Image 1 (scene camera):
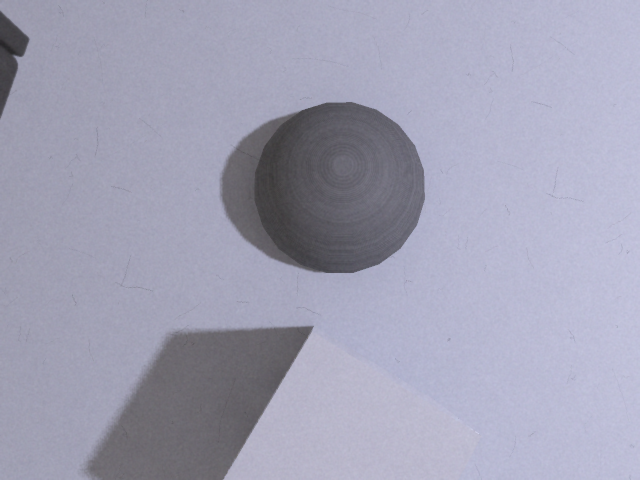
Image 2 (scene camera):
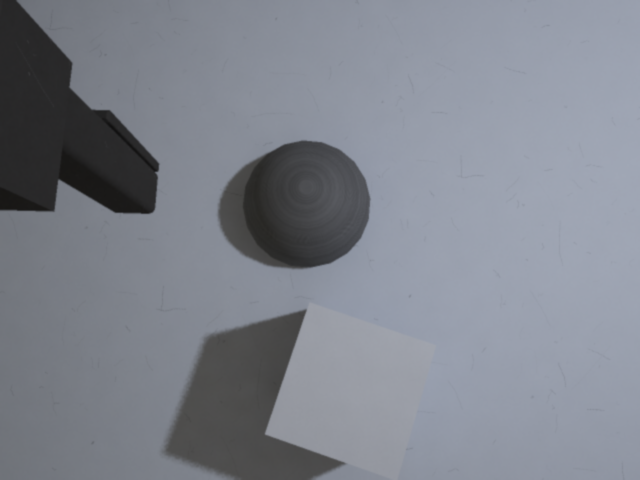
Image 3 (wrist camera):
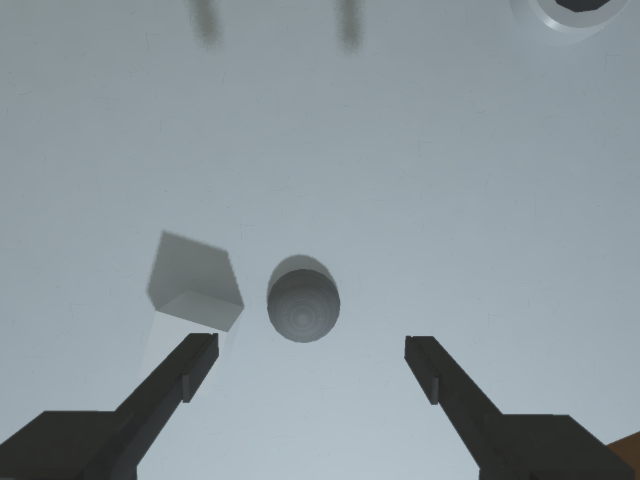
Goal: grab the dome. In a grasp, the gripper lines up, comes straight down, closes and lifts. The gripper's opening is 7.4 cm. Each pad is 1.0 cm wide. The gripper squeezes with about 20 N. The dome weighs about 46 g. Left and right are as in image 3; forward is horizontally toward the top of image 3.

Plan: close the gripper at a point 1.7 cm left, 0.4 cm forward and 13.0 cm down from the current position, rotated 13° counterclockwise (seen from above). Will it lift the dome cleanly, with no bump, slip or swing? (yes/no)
no
